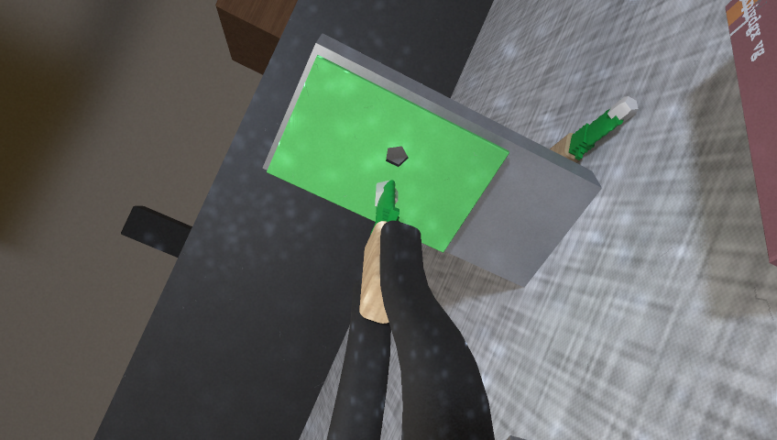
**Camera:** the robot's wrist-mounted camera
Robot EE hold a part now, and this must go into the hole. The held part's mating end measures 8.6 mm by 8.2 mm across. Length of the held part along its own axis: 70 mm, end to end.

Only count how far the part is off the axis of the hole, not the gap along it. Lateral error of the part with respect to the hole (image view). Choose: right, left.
Left

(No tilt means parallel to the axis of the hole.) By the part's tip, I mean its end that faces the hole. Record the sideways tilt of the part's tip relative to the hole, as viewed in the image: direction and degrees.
Left, 2°

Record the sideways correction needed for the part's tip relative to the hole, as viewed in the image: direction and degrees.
Right, 2°

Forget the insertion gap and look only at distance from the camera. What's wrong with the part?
Too far from the camera.
